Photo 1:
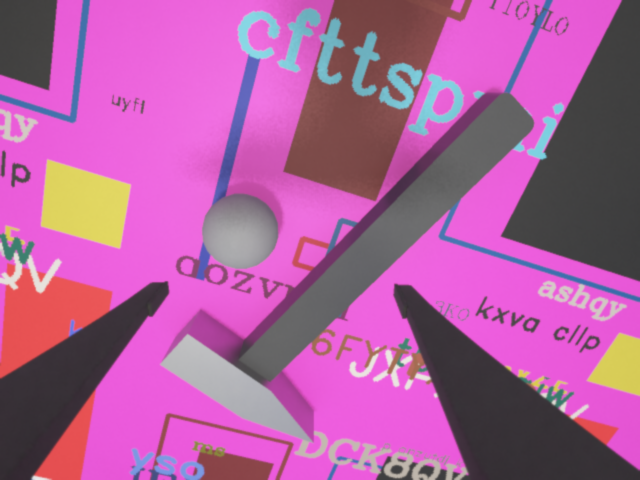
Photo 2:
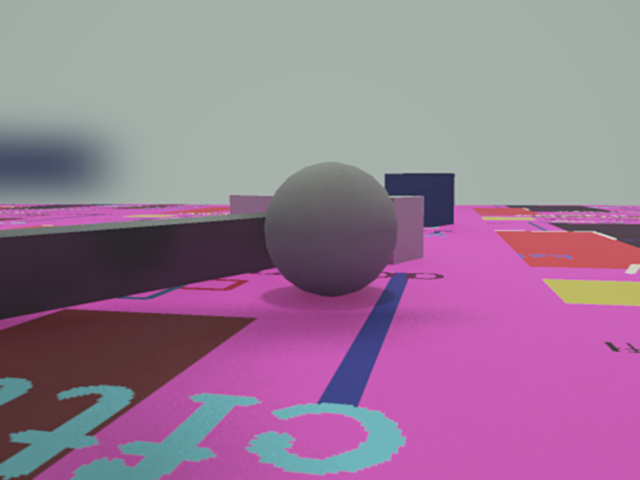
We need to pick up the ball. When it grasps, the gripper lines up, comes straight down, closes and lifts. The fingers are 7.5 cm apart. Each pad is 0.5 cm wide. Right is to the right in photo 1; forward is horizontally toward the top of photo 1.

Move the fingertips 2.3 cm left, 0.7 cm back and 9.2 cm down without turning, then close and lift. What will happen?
It's held firmly, and lifts cleanly.

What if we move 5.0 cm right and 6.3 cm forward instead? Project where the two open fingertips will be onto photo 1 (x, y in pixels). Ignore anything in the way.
[319, 84] and [583, 89]

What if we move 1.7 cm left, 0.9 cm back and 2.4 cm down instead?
[148, 279] and [337, 281]
